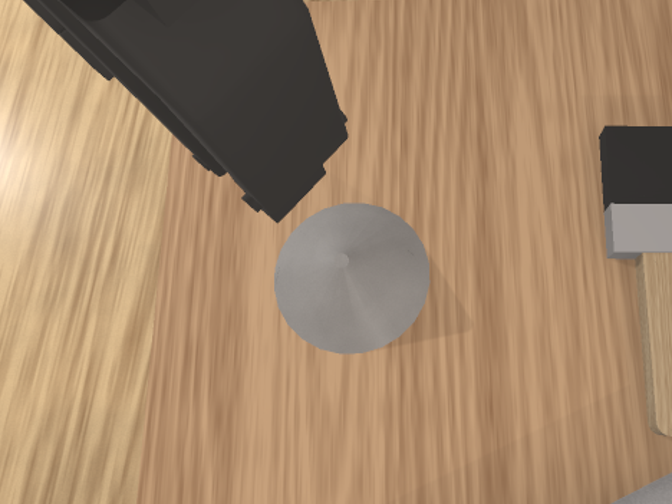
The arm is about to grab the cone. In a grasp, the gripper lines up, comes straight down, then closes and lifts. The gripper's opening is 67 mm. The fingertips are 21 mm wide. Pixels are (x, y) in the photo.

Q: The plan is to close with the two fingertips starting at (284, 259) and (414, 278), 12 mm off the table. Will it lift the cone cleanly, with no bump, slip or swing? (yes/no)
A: no
